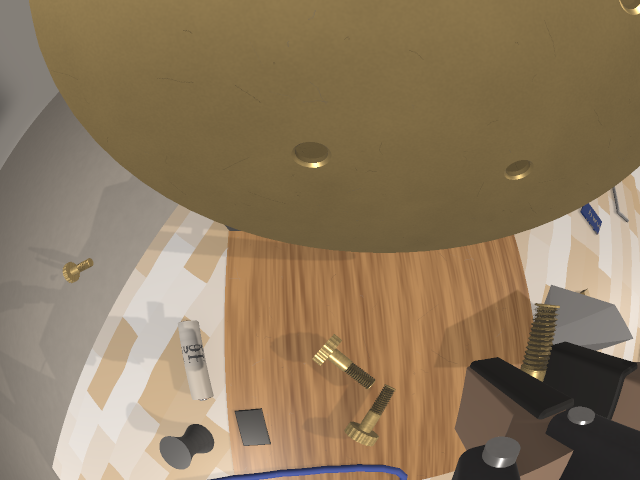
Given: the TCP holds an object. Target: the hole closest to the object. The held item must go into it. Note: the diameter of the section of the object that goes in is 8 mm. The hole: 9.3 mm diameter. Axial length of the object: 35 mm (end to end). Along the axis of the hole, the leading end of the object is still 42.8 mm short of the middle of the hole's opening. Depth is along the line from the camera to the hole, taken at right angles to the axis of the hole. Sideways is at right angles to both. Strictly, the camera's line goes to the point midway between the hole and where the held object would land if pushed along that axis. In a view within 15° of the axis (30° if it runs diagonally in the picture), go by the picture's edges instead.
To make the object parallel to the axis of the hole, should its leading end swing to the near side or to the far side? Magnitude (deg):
4° to the far side

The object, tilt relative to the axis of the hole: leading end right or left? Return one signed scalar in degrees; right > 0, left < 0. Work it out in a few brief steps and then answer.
Leading end at (547, 304)
10 mm back along its center line: (540, 341)
If it were straight, that would be at (550, 341)
The difference has a component of 10.2 px left
At about 3.48 px/mm, that's 10.2 / 3.48 = 2.9 mm
Its tail end leans asin(2.9 / 10) = 17° that way, so its leading end points right
=> 17

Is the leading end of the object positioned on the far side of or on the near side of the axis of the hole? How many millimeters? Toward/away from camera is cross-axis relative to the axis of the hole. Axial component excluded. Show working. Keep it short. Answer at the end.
Leading end at (547, 304), hole at (519, 170)
Gap along the axis ≈ 42.8 mm
Pushed straight in, it lands at (513, 167)
Its miss has a component of 4.7 px to the near side
Scale that way ≈ 1.61 px/mm
Offset = 4.7 / 1.61 = 2.9 mm
=> 2.9 mm to the near side

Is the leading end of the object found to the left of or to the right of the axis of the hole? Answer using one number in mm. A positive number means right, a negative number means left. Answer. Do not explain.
-1.4
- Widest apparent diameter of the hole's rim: 26 px
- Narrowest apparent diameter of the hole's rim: 15 px
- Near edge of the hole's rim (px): (516, 163)
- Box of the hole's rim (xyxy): [506, 161, 531, 178]
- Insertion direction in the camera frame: [0.04, -0.93, 0.37]
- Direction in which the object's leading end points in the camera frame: [0.18, -0.98, 0.11]
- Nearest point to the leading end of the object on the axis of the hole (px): (552, 304)
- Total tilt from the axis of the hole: 18°
